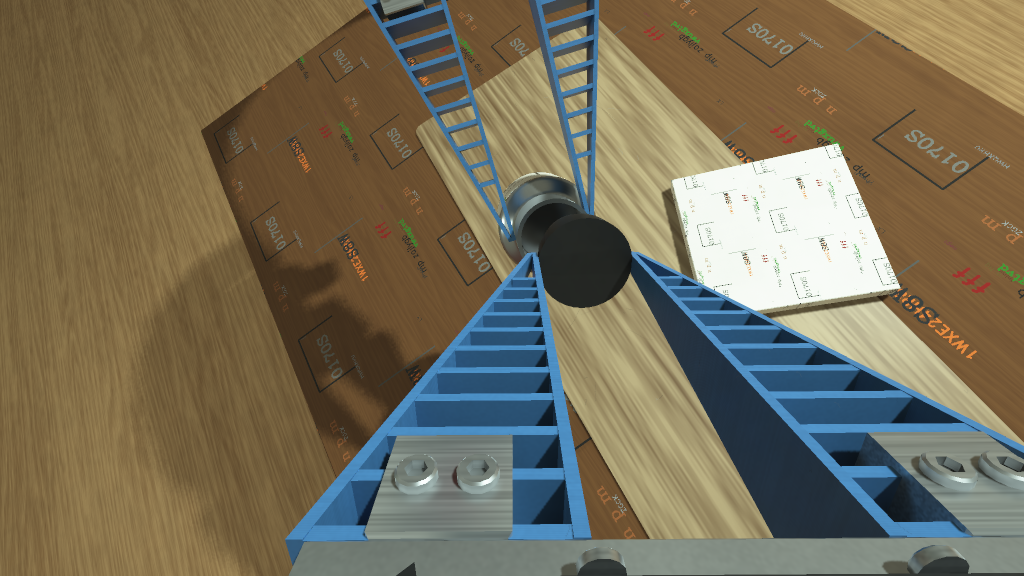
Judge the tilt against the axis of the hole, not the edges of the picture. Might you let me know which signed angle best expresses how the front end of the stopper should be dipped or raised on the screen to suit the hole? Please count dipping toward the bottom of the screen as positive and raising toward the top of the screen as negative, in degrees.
+4°

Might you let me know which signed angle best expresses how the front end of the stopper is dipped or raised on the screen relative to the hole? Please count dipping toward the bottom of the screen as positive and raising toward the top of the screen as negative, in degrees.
-4°

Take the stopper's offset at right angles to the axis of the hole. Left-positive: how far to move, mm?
3.6 mm

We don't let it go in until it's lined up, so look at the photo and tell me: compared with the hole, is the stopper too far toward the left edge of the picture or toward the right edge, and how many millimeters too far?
Toward the right edge, 3.6 mm

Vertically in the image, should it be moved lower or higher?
Lower

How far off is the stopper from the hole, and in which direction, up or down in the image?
1.8 mm up

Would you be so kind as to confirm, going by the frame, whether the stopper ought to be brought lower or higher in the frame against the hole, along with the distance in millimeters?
Lower, 1.8 mm
